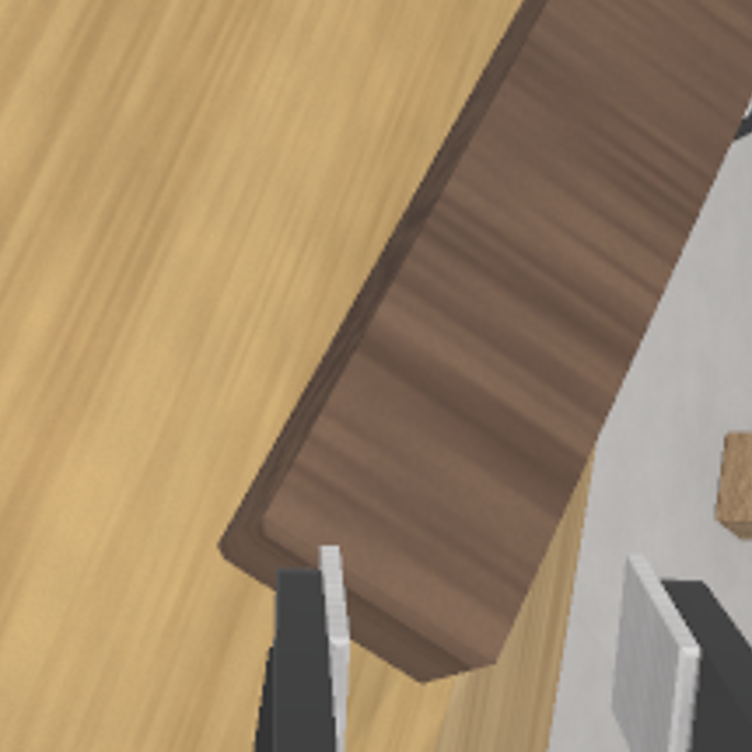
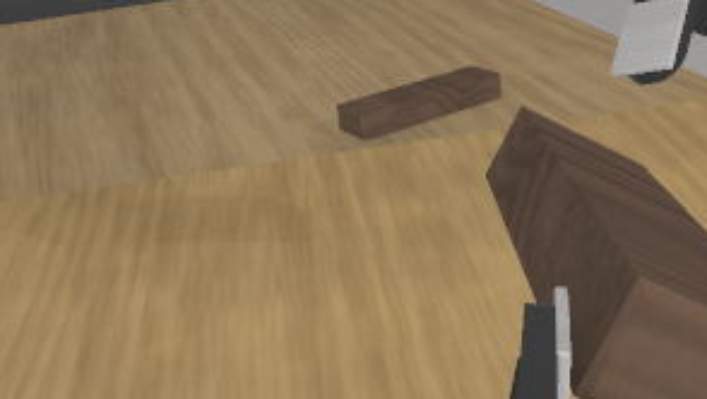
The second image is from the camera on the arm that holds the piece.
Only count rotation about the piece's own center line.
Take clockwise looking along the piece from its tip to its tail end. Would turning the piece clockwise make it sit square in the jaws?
yes
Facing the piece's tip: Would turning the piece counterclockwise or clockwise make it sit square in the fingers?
clockwise
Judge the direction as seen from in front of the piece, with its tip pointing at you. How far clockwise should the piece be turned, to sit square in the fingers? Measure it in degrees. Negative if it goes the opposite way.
26
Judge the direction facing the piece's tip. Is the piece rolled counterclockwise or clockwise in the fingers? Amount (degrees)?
counterclockwise, 26 degrees
